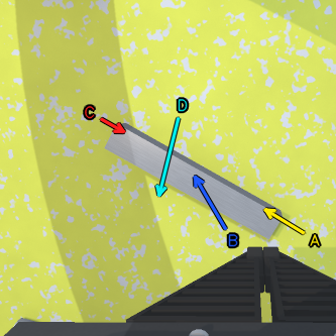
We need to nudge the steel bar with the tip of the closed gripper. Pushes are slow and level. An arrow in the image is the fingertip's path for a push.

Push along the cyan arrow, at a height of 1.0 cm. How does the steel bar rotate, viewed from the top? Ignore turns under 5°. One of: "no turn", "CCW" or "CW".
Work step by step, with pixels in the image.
The push goes from [178, 118] to [159, 194].
In the image, it goes mostly down.
The center of mass is at [197, 180].
The push's line passes left of the center of mass.
Pushing down, left of the center of mass, turns it counterclockwise.
Answer: CCW
